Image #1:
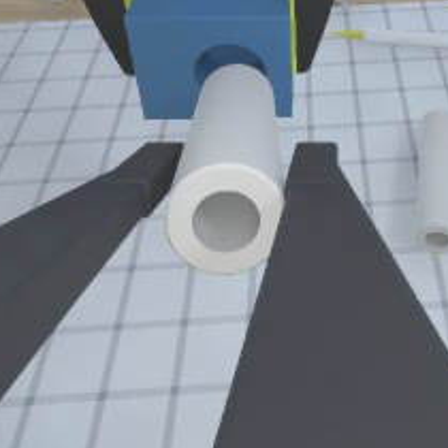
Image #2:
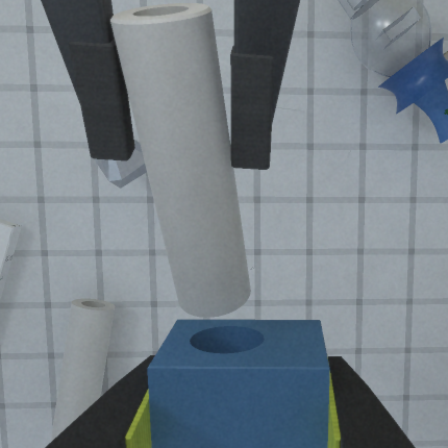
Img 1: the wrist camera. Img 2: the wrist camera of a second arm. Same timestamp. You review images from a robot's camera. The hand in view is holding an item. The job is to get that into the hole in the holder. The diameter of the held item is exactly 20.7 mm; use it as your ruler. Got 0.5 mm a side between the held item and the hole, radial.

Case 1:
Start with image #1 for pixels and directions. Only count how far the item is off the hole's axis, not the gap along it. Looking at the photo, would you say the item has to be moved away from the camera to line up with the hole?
Yes

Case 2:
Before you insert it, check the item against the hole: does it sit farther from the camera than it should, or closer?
Closer

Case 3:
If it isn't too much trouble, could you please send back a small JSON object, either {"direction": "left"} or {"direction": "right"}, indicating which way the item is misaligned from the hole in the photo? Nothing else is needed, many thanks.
{"direction": "right"}

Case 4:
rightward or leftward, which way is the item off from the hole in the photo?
rightward

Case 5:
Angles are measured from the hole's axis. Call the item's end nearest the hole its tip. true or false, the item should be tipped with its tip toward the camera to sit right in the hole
true

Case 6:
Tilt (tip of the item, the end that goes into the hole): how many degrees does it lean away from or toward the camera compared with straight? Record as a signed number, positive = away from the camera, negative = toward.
22°

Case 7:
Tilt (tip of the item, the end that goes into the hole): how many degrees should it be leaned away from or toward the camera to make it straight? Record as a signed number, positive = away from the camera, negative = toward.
-22°
